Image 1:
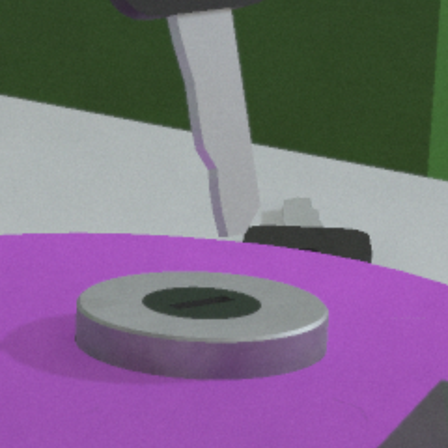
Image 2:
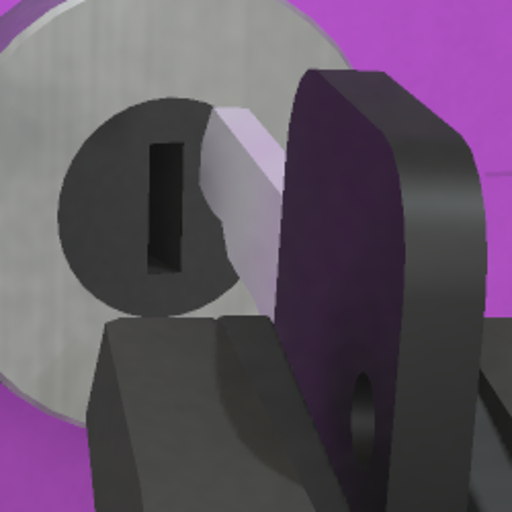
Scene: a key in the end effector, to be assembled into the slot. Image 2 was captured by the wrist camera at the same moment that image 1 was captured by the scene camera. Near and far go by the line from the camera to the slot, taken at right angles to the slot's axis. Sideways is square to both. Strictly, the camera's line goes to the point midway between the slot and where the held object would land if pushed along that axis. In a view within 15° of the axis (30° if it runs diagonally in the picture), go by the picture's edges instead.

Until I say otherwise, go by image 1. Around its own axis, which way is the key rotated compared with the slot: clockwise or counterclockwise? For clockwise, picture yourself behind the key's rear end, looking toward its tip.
clockwise
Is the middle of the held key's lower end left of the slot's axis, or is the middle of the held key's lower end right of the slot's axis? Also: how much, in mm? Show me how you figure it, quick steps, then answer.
Tip at (232, 235), slot at (201, 303)
Gap along the axis ≈ 7.7 mm
Pushed straight in, it lands at (228, 297)
Its miss has a component of 27.3 px right
Scale that way ≈ 8.48 px/mm
Offset = 27.3 / 8.48 = 3.2 mm
So: right, 3.2 mm
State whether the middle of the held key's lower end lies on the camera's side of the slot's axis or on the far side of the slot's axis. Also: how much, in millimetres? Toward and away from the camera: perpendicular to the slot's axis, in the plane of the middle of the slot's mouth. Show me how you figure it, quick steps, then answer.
Image 1: tip at (232, 235), slot at (201, 303)
Image 2: tip at (217, 164), slot at (165, 208)
Let g be the gap along the axis, d the offset away from image 1's camera, and s the offset to the right in image 1
s ≈ 3.2 mm
In image 1 it looks 8.2 mm out along the axis: 0.96 g + 0.27 d = 8.2
In image 2 it looks 1.4 mm out along the axis: 0.47 g - 0.87 d + 0.15 s = 1.4
Solving: g = 7.7 mm, d = 3.1 mm
So: far side, 3.1 mm
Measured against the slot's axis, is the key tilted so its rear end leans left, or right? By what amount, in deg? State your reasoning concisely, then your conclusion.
Tip at (232, 235)
20 mm back along its center line: (206, 69)
If it were straight, that would be at (240, 69)
The difference has a component of 33.3 px left
At about 8.62 px/mm, that's 33.3 / 8.62 = 3.9 mm
Its rear end leans asin(3.9 / 20) = 11° that way, so its tip points right
So: left, 11°
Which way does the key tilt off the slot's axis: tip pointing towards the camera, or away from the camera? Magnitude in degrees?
towards, 13°
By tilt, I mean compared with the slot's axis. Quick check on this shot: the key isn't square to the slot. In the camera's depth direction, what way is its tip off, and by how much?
Toward the camera, 13°
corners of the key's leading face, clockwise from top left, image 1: (219, 237), (235, 234), (245, 233), (228, 236)
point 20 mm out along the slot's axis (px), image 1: (208, 138)
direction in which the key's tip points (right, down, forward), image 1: [0.16, 0.99, 0.04]
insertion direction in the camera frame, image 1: [0.01, 0.96, 0.29]
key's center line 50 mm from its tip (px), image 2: (428, 461)
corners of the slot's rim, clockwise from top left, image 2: (149, 143), (183, 141), (180, 272), (147, 274)
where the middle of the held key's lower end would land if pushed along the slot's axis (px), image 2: (161, 139)
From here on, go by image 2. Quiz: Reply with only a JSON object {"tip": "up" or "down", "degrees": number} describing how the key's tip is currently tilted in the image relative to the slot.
{"tip": "up", "degrees": 9}
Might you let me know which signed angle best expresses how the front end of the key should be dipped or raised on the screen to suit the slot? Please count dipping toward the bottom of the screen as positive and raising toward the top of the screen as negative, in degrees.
+9°
